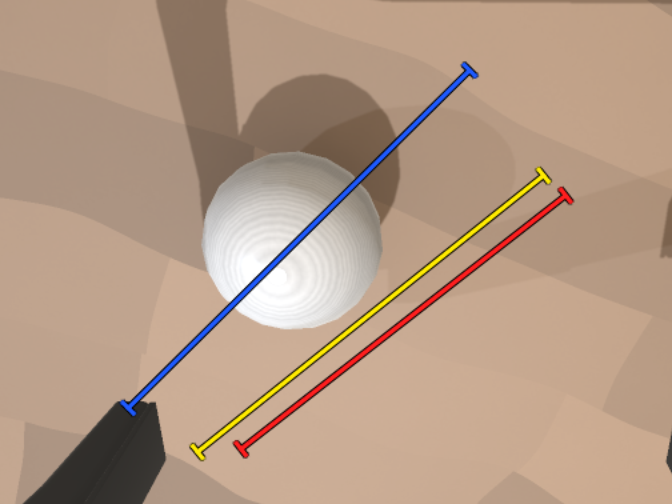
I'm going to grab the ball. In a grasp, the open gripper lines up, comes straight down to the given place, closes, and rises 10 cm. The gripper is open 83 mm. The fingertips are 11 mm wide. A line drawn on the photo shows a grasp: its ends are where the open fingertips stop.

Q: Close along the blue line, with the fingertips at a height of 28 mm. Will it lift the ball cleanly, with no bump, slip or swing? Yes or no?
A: No
